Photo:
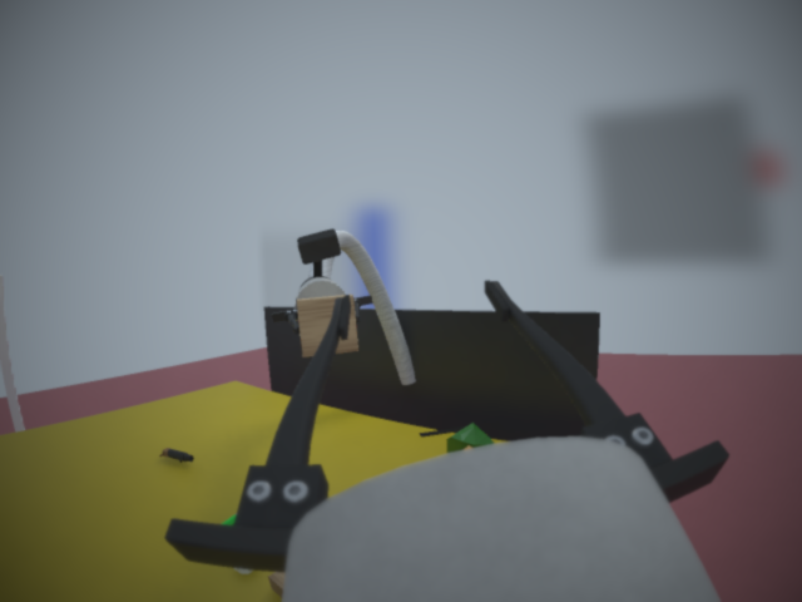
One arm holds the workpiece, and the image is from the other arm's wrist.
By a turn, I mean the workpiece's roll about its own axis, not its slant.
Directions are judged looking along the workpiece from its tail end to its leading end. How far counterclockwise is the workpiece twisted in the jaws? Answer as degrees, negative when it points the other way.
5.0
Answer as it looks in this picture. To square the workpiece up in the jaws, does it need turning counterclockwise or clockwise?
counterclockwise
